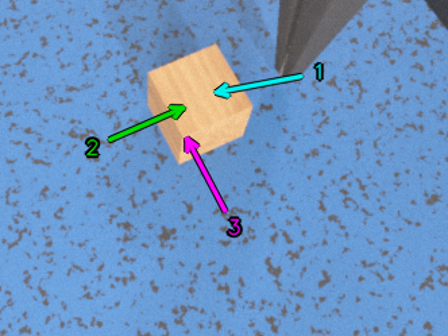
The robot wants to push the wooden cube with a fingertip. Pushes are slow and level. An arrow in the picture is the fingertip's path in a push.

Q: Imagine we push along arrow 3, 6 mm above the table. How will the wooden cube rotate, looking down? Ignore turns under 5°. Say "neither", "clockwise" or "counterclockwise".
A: clockwise
